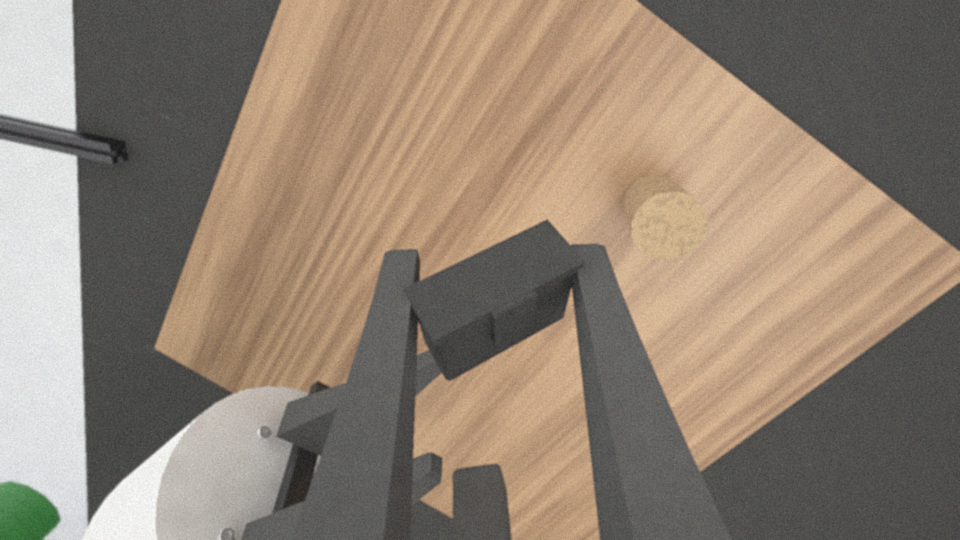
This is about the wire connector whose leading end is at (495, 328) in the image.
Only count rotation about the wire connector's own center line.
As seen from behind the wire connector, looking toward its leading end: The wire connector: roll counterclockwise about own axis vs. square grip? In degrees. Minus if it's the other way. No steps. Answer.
+29
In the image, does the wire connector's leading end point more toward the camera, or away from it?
Away
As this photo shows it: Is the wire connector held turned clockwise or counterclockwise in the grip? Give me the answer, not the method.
Counterclockwise
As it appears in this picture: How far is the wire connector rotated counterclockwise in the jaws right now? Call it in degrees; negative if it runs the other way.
+29
